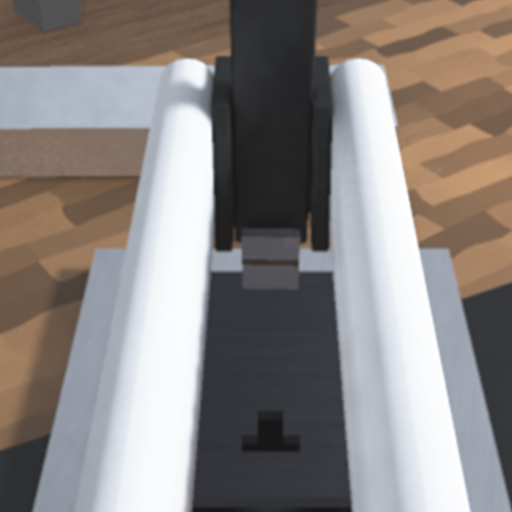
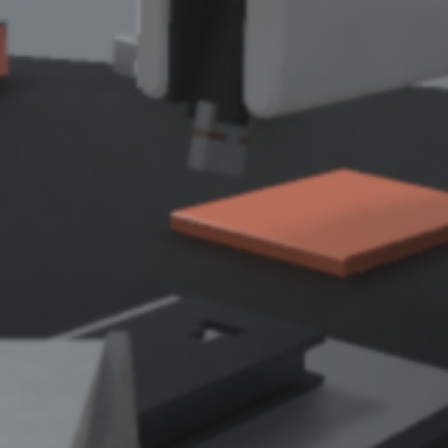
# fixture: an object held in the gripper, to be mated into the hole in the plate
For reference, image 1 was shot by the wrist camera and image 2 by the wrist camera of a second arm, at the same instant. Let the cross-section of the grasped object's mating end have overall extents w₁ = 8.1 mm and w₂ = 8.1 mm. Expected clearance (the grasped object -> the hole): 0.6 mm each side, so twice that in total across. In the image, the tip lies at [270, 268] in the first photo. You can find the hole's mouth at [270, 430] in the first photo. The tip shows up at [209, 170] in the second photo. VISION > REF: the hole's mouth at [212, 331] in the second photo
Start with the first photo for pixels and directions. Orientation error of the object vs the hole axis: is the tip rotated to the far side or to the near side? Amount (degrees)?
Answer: 13° to the far side

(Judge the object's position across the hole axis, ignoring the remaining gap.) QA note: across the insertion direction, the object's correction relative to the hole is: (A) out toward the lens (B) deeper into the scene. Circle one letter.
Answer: A

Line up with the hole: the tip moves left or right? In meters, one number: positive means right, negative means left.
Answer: -0.0001

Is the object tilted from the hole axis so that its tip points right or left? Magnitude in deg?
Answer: 0°

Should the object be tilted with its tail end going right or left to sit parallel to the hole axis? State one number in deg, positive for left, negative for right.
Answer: 0

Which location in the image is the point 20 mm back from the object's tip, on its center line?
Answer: [271, 171]

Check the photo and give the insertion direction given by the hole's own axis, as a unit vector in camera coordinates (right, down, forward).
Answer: [0.00, 0.87, 0.49]

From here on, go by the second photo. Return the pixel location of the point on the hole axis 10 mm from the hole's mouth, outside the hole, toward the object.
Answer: [214, 277]

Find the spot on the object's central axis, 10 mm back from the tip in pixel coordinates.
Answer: [218, 112]

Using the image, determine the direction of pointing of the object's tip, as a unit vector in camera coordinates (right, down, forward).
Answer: [-0.17, 0.97, 0.15]

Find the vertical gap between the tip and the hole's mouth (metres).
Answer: 0.0297

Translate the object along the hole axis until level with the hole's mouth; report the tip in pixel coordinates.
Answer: [203, 334]

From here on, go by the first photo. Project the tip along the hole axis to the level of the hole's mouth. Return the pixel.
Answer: [270, 419]
